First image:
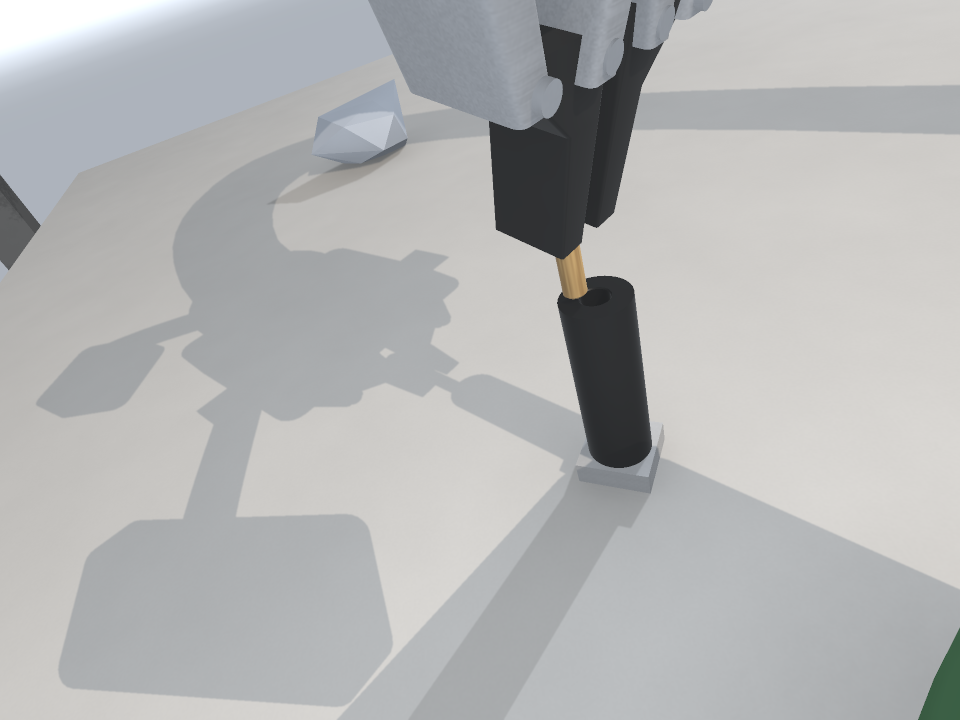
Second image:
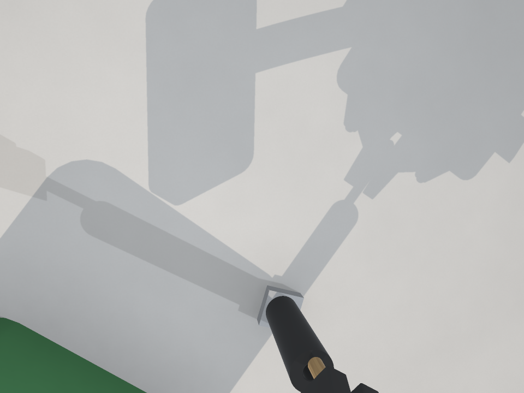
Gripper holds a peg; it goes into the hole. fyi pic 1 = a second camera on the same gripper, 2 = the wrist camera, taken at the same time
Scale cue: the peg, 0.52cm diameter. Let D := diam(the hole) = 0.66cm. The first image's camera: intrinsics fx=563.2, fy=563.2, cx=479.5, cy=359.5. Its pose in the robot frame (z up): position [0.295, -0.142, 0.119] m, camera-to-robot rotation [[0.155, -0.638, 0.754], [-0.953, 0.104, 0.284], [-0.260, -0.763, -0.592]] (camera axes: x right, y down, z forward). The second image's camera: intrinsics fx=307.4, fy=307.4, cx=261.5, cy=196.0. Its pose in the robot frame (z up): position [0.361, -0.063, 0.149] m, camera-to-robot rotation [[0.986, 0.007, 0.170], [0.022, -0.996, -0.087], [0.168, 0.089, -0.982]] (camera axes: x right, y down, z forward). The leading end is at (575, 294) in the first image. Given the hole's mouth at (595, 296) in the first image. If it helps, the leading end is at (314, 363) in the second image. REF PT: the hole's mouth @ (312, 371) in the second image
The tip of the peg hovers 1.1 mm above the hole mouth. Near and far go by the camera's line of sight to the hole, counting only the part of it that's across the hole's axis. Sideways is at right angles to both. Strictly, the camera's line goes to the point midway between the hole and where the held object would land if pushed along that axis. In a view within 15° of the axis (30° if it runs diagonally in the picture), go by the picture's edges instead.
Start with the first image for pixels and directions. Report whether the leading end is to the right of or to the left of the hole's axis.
Left

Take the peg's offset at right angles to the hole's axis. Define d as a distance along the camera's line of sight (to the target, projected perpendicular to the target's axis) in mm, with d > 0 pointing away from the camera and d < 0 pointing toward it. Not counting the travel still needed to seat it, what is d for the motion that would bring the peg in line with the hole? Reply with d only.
-0.7

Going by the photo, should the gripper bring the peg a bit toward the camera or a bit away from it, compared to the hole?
A bit toward the camera, 0.7 mm.
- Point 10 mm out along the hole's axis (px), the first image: (588, 255)
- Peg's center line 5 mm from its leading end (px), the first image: (571, 273)
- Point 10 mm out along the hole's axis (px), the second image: (322, 392)
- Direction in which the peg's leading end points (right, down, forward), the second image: [-0.17, -0.09, 0.98]
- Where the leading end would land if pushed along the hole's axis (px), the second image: (313, 361)
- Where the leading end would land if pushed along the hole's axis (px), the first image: (576, 298)

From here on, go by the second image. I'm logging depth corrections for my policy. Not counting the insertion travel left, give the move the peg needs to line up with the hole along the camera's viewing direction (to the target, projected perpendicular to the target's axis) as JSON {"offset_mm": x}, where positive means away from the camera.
{"offset_mm": 3.3}

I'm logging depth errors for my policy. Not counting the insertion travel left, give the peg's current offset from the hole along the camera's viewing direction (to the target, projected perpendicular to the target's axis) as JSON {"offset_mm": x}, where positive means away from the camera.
{"offset_mm": -3.3}
